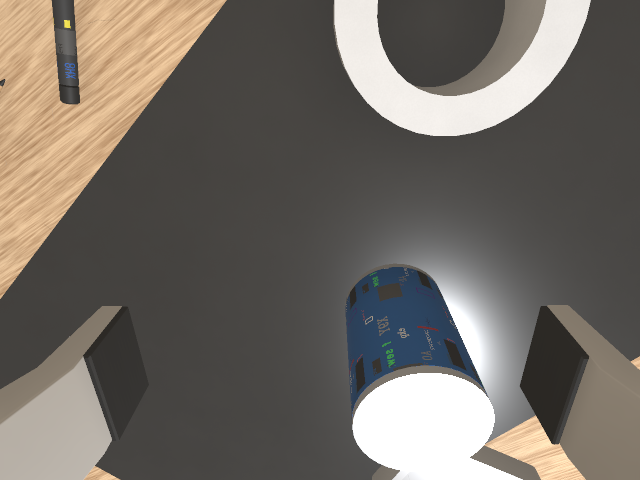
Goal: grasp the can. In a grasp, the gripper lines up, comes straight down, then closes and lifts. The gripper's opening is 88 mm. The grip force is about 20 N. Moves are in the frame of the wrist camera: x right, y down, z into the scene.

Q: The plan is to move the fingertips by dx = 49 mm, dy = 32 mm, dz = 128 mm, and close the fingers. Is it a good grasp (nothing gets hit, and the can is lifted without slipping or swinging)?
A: No.

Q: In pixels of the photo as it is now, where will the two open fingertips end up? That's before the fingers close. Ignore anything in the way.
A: (333, 342) and (495, 342)

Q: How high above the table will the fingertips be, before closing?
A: 86 mm

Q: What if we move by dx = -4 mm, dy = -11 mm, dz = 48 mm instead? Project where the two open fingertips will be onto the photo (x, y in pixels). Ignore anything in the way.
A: (189, 280) and (445, 279)

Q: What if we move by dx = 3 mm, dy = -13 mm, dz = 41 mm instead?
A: (203, 274) and (472, 273)
